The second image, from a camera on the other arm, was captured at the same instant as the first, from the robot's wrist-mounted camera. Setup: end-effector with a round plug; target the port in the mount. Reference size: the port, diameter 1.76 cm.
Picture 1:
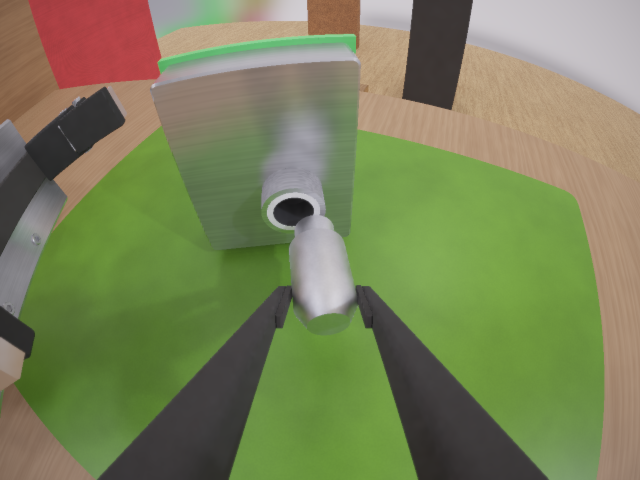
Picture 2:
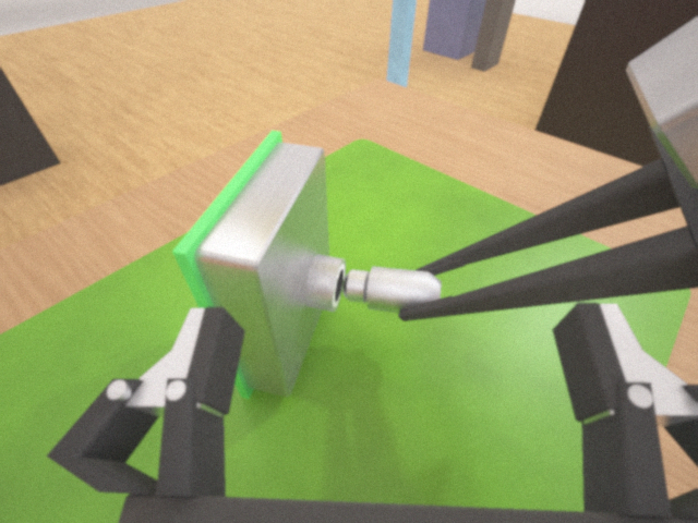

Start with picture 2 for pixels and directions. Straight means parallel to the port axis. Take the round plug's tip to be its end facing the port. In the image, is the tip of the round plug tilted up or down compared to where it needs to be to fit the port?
down
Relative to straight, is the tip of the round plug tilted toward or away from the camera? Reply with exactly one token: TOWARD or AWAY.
AWAY
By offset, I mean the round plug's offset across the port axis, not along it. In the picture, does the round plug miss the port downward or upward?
It misses upward in the picture.
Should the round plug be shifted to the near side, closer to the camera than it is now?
Yes
